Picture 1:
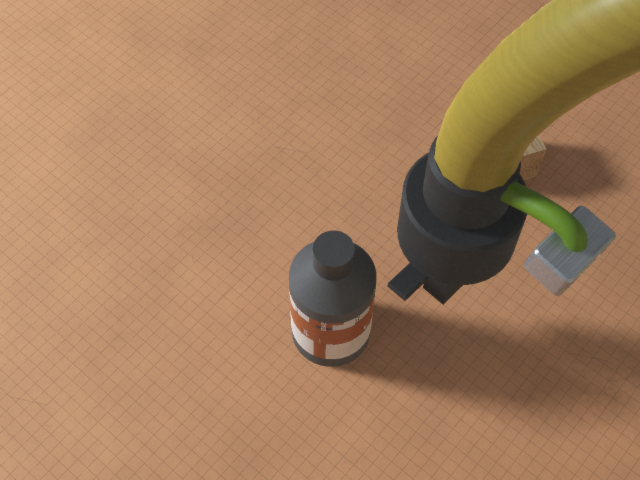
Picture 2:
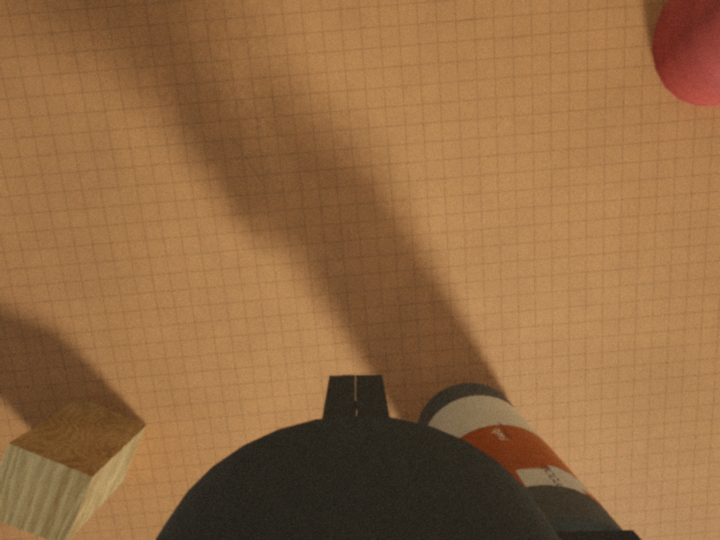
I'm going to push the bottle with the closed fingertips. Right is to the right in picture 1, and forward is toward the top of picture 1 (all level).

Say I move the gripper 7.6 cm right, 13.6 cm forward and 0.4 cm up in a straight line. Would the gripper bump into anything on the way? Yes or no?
No
